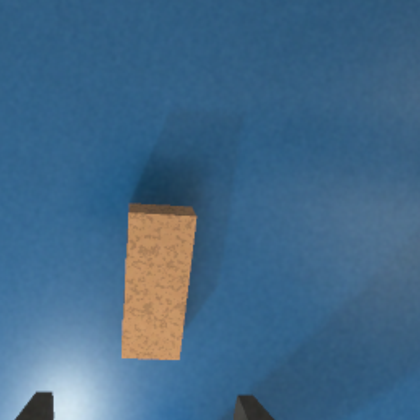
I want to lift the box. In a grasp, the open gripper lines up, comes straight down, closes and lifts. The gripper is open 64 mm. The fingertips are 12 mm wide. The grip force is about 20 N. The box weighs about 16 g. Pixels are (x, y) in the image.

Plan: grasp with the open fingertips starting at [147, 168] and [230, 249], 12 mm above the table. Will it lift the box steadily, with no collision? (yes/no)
no
